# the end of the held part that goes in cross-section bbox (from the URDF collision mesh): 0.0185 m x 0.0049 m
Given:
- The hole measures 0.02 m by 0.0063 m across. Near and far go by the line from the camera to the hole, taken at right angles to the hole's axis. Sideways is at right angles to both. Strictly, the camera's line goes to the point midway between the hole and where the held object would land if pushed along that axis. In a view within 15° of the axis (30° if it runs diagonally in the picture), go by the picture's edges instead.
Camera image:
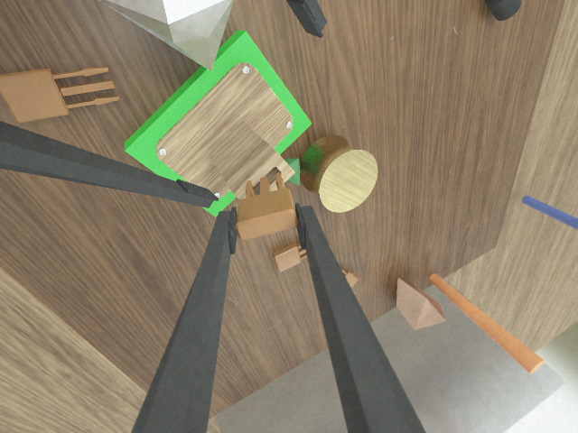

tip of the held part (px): (264, 181)
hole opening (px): (265, 183)
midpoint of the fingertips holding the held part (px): (266, 215)
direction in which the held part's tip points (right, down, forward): [-0.10, -0.42, 0.90]
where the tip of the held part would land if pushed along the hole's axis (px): (261, 176)
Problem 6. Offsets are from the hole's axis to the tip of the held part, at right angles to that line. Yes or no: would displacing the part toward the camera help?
No
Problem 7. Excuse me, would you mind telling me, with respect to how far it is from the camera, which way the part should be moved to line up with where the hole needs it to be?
Farther from the camera
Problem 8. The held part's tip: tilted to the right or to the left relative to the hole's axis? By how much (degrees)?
12 degrees right
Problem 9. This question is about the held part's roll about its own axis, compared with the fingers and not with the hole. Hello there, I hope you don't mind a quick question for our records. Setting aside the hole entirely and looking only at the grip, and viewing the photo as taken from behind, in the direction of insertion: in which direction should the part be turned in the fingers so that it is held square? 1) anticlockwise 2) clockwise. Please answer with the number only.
2
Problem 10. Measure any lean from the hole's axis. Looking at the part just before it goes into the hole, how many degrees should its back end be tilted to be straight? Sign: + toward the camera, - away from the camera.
-18°
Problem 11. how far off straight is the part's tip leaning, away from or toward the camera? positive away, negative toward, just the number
+18°
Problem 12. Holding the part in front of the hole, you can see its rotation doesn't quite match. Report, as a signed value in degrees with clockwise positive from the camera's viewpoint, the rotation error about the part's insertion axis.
+26 degrees
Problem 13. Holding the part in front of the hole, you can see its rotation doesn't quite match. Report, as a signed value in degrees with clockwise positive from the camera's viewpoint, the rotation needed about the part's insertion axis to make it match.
-26 degrees
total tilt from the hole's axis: 21 degrees
